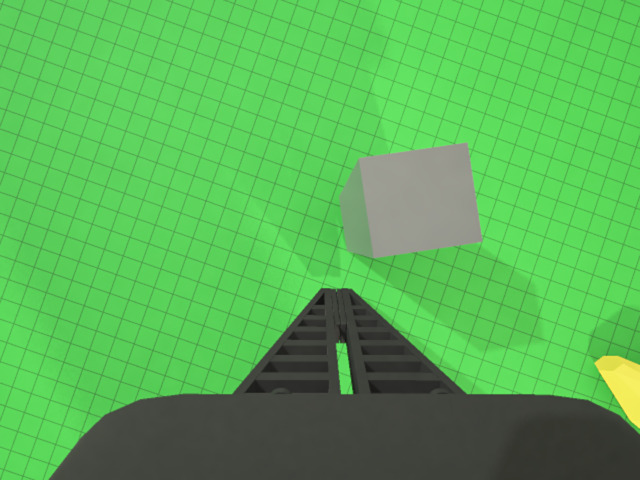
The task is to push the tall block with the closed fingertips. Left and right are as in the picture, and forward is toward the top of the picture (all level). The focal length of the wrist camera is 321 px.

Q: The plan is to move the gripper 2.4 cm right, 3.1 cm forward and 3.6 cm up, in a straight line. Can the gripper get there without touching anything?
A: No
